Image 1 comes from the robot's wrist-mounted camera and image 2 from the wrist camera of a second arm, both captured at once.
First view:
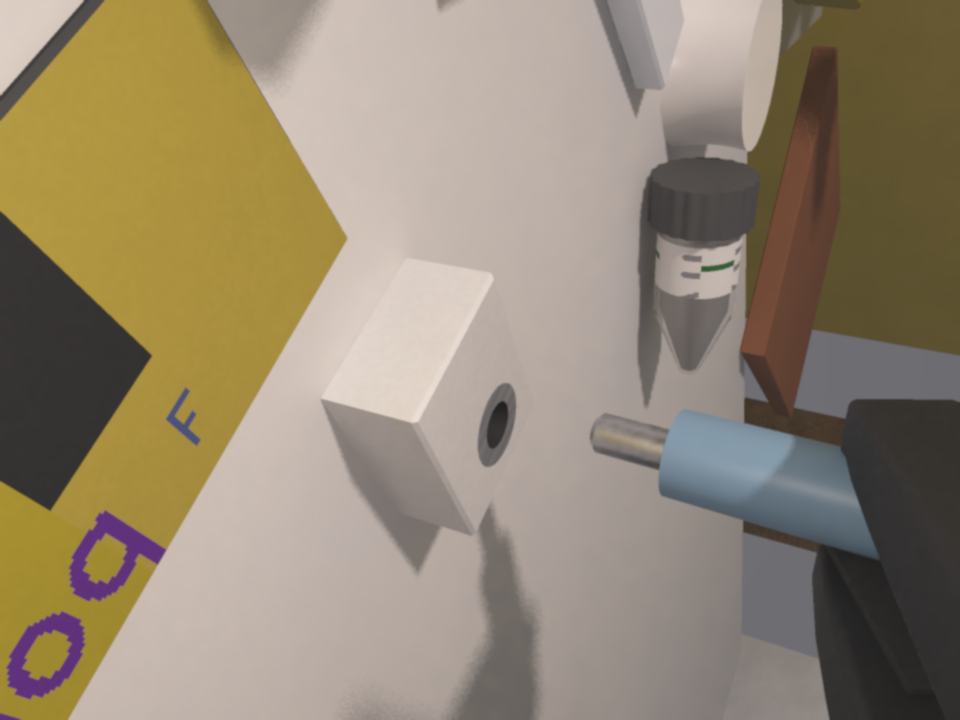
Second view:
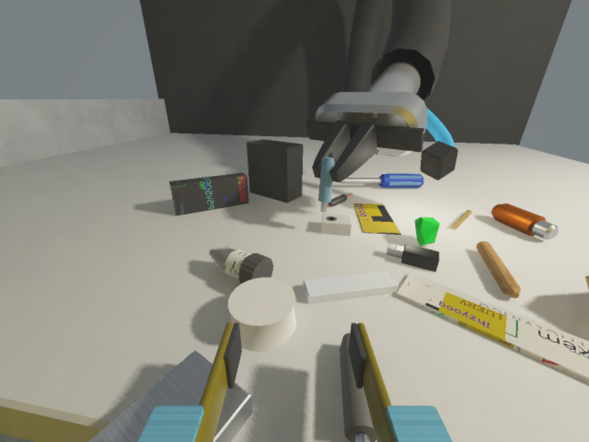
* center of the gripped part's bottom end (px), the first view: (595, 431)
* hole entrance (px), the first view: (497, 424)
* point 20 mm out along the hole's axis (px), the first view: (648, 463)
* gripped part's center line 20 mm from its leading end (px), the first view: (744, 471)
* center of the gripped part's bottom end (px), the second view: (323, 211)
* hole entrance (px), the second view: (331, 218)
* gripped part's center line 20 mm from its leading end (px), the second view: (325, 190)
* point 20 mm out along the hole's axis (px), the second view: (332, 199)
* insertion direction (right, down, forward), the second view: [-0.01, 0.91, 0.41]
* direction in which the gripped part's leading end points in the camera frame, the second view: [-0.06, 0.92, 0.38]
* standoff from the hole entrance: 9.8 mm
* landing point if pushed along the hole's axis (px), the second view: (322, 221)
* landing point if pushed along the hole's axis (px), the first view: (529, 414)
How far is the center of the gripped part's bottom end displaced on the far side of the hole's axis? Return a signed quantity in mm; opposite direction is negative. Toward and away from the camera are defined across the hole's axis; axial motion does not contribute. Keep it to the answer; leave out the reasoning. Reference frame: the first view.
10.3
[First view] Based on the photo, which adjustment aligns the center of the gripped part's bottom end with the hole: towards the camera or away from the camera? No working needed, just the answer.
towards
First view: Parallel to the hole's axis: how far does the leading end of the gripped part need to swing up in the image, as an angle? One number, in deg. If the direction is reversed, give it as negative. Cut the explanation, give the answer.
-1
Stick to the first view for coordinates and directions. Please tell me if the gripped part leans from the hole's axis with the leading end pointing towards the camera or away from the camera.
away
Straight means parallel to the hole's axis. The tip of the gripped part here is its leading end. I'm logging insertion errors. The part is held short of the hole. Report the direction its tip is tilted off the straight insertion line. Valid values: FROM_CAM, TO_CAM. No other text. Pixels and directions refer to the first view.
FROM_CAM
